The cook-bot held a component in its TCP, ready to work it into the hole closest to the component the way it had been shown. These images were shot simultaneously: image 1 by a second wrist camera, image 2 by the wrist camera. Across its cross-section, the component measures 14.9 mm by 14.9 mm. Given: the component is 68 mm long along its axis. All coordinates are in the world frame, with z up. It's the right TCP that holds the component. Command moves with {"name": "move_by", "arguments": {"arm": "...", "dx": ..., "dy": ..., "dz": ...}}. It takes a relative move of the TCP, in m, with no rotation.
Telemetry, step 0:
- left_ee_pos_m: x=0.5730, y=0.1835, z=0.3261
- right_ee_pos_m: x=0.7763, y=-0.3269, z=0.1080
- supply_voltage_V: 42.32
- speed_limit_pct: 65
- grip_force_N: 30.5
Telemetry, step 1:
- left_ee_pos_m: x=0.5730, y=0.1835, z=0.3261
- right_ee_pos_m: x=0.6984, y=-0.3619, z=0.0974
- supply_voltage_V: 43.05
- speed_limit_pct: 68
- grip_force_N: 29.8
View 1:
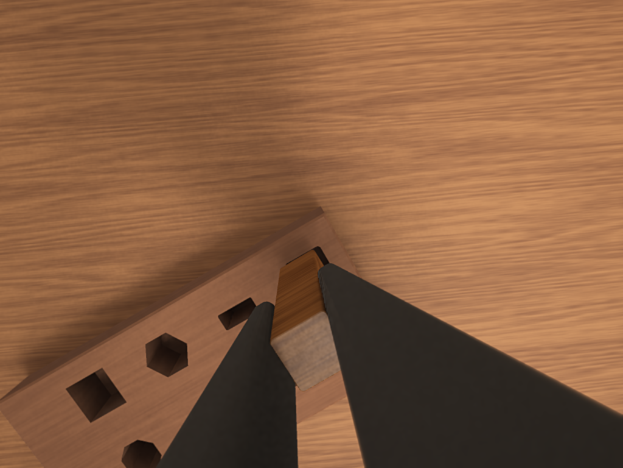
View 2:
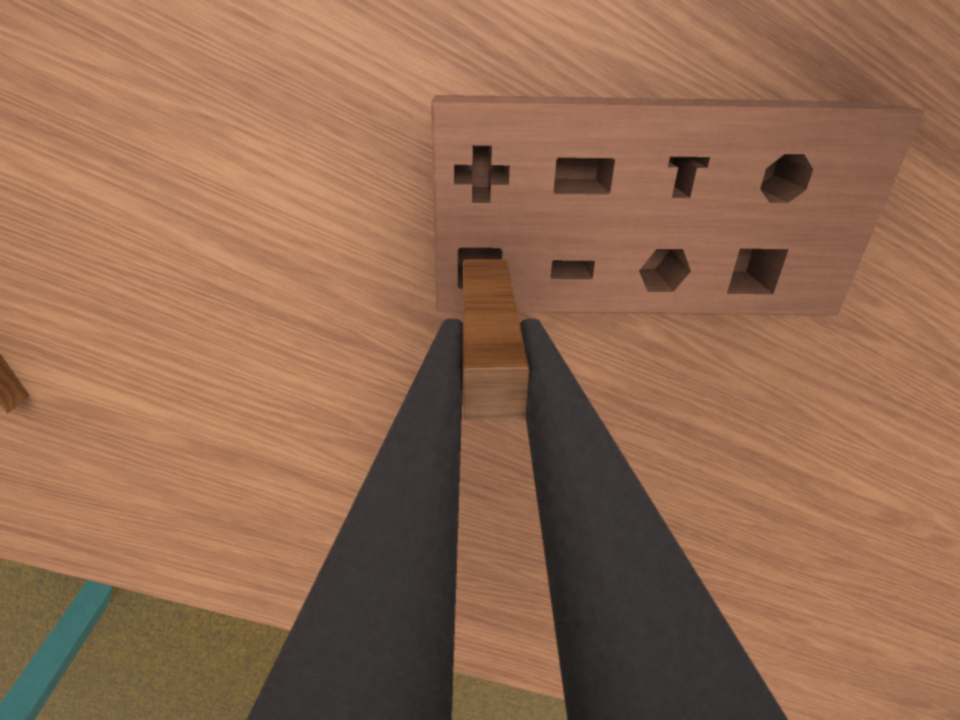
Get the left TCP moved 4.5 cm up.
{"name": "move_by", "arguments": {"arm": "left", "dx": 0.0000, "dy": 0.0000, "dz": 0.0450}}
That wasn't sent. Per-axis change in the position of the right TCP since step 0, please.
x=-0.0779, y=-0.0350, z=-0.0106
